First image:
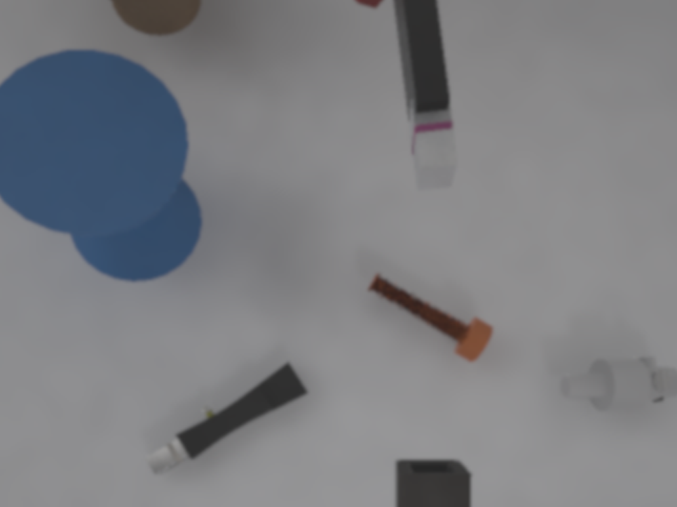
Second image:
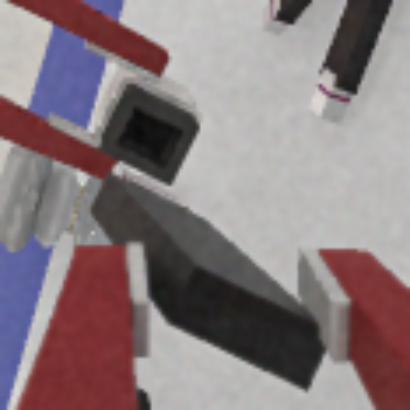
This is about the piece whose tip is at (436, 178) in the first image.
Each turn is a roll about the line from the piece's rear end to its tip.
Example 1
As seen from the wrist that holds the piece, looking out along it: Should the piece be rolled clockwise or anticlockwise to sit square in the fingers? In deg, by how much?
27° anticlockwise
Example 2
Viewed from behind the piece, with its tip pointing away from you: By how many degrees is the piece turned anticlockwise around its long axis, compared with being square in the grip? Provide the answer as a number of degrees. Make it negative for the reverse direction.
-27
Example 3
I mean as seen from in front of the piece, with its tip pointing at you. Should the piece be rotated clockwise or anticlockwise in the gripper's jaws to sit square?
Clockwise
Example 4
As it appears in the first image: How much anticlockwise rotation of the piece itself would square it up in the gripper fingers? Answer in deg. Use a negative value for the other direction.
-27
